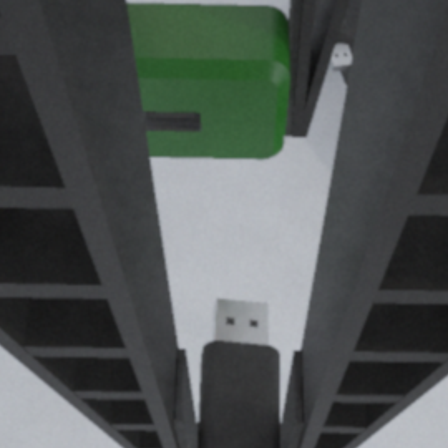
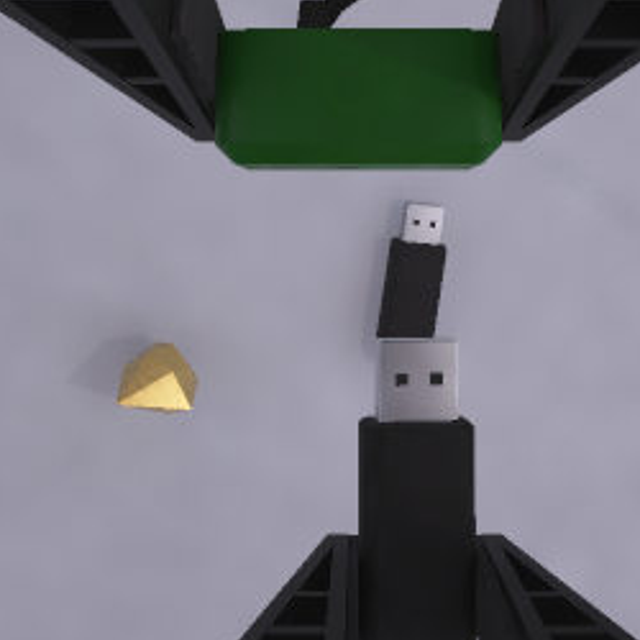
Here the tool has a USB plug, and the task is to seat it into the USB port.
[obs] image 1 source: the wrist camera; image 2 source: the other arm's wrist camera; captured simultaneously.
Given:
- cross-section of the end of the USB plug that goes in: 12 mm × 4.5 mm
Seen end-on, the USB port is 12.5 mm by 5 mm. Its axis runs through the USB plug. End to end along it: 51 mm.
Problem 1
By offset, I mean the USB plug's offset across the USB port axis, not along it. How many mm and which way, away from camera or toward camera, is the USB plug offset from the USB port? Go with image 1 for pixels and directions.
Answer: 26.5 mm away from the camera.

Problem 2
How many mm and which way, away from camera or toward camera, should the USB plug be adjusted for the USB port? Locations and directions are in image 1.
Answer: 26.5 mm toward the camera.

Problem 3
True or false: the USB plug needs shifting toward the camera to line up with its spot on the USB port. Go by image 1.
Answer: True

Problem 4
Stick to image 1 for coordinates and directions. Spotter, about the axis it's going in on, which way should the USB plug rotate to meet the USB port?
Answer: Counterclockwise

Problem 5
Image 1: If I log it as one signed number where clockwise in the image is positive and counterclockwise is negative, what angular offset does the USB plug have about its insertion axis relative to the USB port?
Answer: 9°

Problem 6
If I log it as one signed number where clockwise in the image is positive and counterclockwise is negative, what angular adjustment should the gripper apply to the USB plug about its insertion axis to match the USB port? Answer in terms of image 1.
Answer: -9°

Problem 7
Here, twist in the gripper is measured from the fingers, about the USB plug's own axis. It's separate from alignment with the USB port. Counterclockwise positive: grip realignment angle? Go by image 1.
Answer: +9°

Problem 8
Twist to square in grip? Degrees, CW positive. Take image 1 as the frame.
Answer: -9°

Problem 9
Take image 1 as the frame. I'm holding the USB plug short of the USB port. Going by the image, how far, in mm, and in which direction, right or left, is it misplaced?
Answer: 16.3 mm, right

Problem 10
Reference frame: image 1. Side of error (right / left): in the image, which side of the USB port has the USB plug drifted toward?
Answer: Right

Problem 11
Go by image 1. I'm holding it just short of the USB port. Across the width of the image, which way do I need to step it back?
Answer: To the left.
